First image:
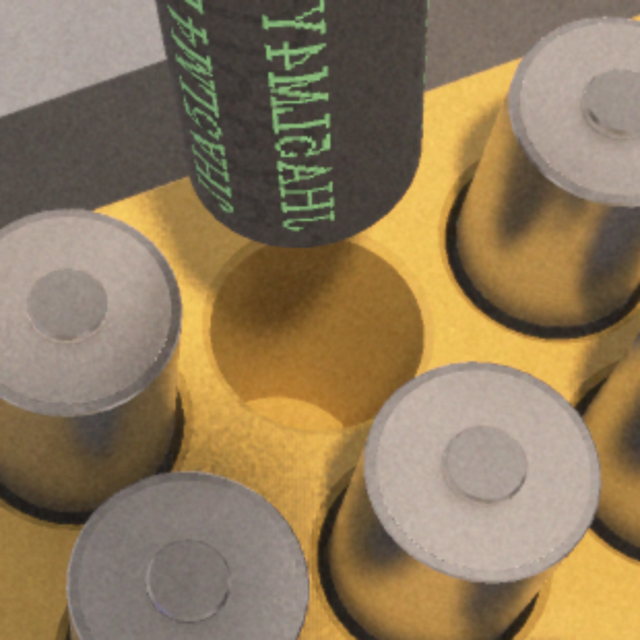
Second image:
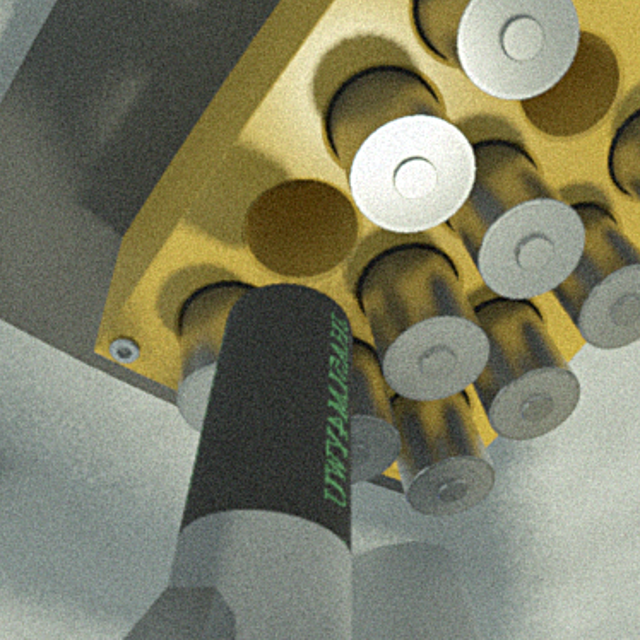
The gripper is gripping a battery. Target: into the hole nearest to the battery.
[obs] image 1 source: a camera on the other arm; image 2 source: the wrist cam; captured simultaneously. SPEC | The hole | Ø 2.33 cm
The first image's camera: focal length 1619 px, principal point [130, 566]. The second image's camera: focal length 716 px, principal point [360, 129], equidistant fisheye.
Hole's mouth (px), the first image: [318, 327]
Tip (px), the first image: [303, 148]
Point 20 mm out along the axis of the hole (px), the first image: [342, 234]
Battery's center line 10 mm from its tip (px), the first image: [297, 78]
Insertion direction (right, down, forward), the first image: [-0.01, 0.31, 0.95]
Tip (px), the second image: [288, 332]
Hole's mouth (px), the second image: [302, 232]
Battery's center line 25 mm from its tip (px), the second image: [276, 443]
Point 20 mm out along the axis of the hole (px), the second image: [312, 285]
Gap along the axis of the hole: 32 mm
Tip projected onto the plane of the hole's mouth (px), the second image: [277, 238]
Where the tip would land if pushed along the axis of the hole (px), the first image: [271, 312]
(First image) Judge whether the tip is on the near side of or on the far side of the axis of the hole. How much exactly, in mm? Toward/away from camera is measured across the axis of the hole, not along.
1 mm to the far side
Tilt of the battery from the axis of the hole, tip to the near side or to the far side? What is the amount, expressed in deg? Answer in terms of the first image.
1 degree to the near side
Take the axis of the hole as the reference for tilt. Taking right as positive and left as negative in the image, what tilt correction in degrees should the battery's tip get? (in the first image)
-9°
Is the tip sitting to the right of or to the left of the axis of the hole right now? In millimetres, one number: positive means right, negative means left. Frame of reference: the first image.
-5
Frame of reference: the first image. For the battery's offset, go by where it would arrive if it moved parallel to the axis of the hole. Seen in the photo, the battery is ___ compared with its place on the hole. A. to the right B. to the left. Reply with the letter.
B
